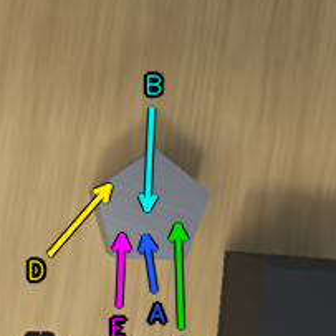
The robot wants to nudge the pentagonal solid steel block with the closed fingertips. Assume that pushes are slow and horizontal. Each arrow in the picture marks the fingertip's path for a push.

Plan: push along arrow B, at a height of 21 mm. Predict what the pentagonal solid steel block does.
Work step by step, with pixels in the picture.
The push goes from [151, 108] to [147, 209].
In the picture, it goes mostly down.
The center of mass is at [145, 210].
The push's line passes through the center of mass.
Pushing down, through the center of mass, slides it with almost no turn.
Answer: It slides along with almost no turn.
